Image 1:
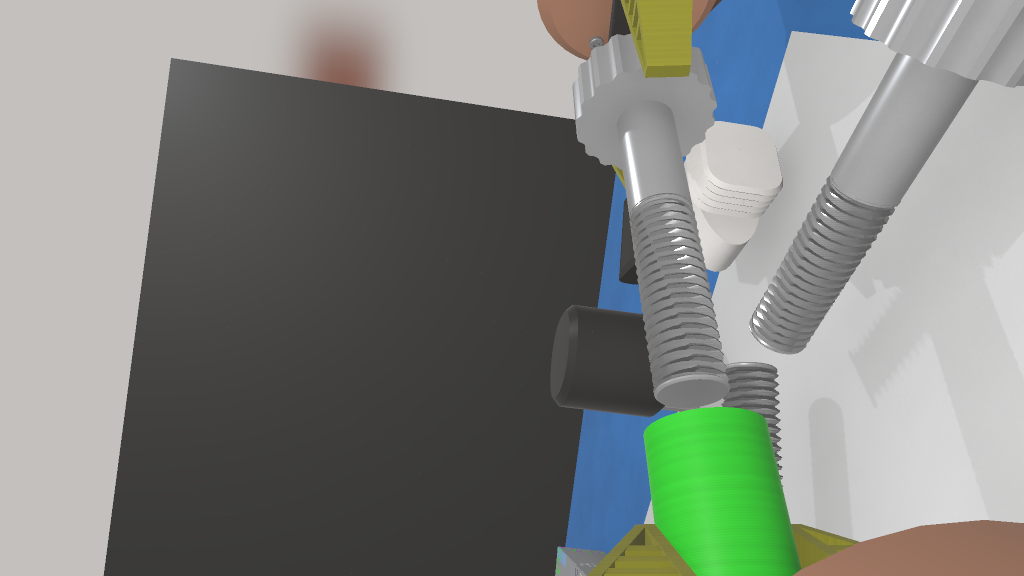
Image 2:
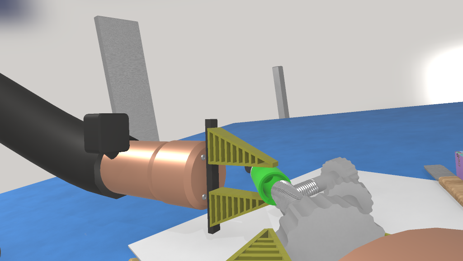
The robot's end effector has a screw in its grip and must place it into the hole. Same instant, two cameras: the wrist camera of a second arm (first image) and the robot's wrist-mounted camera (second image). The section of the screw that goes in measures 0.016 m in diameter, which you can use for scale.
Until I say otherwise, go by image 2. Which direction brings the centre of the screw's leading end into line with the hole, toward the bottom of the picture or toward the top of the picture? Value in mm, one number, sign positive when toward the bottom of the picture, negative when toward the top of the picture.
0
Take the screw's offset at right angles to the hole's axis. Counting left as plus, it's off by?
-3 mm
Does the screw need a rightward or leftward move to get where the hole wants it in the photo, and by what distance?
Leftward, 3 mm
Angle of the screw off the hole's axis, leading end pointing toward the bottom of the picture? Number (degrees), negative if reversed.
0
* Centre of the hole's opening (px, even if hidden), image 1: [704, 430]
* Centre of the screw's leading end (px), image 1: [692, 394]
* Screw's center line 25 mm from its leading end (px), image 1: [674, 293]
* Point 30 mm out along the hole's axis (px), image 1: [681, 301]
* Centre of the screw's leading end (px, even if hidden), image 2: [282, 191]
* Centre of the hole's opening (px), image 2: [275, 188]
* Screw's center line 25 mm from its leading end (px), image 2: [290, 201]
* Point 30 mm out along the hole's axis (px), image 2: [283, 200]
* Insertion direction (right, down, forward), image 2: [-0.02, -0.03, 1.00]
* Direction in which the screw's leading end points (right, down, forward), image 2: [-0.02, -0.03, 1.00]
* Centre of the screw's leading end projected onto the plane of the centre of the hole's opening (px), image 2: [279, 188]
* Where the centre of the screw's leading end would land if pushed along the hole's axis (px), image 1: [699, 436]
